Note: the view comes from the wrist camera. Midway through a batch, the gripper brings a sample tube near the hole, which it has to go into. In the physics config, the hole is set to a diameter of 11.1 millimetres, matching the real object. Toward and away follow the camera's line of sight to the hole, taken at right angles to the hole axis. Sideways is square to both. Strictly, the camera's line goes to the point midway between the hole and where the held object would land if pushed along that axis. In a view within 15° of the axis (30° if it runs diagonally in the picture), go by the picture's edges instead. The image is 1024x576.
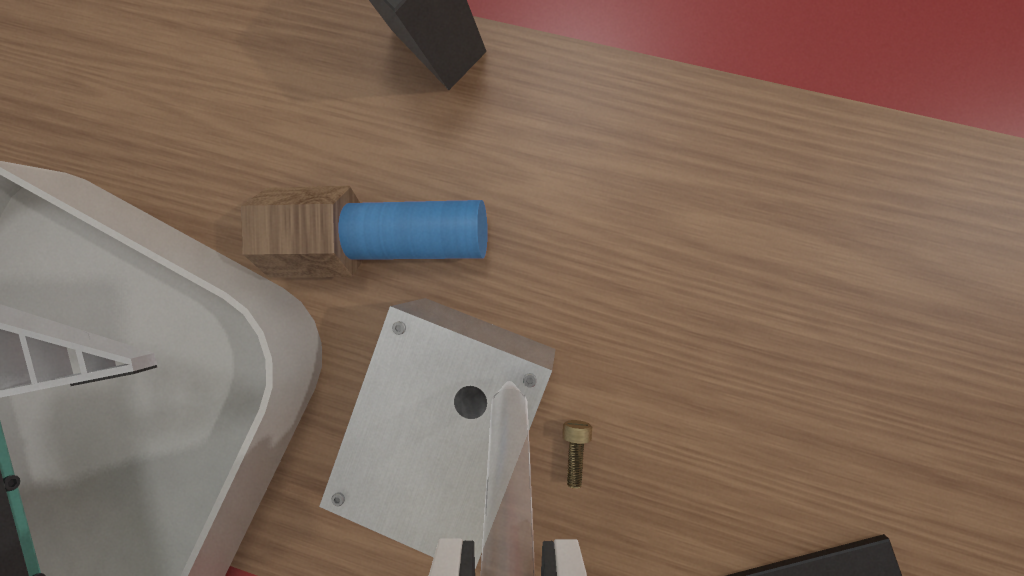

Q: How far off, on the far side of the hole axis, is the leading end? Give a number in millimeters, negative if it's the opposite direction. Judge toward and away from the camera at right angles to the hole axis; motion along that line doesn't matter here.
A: -13.8

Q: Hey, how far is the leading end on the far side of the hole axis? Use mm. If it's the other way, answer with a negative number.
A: -13.8

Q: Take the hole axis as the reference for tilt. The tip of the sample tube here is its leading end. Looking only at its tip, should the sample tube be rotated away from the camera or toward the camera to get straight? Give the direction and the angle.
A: Away from the camera, 15°

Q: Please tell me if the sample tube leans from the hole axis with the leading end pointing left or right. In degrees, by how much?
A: left, 16 degrees

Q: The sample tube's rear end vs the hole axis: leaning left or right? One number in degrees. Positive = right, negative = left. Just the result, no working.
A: 16
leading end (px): (509, 384)
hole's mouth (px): (470, 402)
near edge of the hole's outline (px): (479, 388)
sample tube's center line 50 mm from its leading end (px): (508, 520)
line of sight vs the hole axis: 19 degrees
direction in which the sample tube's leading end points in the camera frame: [0.00, -0.41, 0.91]
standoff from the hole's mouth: 6.7 mm
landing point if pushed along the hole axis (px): (512, 379)
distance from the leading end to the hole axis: 15.7 mm
